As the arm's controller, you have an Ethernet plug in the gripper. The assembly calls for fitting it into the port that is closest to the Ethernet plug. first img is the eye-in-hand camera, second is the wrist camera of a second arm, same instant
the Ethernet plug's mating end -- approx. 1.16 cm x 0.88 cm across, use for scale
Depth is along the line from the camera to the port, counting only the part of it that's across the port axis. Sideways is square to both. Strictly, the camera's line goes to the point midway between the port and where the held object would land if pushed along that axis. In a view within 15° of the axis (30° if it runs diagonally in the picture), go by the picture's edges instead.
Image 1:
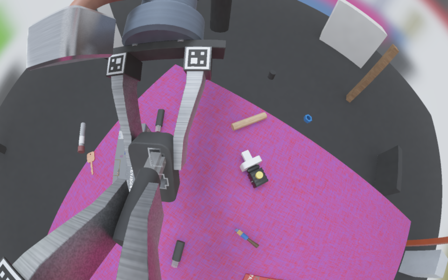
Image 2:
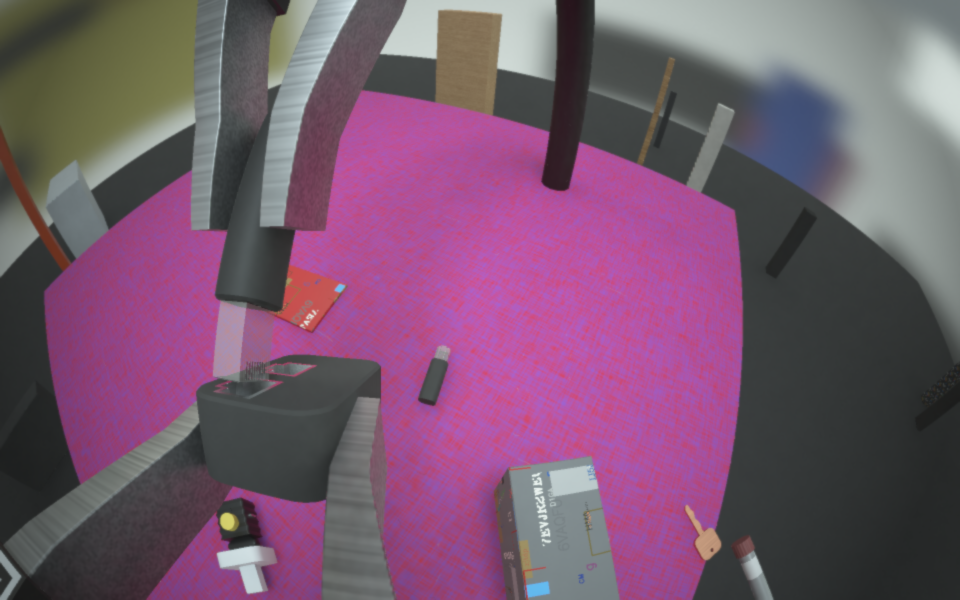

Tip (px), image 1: (157, 158)
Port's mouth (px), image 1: (155, 157)
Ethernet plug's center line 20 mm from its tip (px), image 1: (147, 183)
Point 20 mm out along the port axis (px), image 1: (144, 176)
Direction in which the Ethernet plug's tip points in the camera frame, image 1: [0.00, -0.59, 0.80]
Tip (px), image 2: (241, 379)
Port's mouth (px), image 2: (249, 387)
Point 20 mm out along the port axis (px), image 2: (249, 285)
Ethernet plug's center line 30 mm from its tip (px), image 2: (261, 234)
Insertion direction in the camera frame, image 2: [-0.05, 1.00, 0.00]
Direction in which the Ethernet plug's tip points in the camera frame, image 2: [-0.05, 0.98, -0.19]
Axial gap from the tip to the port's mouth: 1.3 mm
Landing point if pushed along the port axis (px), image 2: (242, 385)
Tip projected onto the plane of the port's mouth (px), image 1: (158, 157)

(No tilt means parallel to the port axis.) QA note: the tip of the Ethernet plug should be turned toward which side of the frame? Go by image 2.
Right

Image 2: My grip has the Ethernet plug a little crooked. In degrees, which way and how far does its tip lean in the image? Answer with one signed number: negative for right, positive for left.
7°

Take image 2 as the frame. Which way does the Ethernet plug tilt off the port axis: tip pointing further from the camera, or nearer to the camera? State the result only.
Nearer
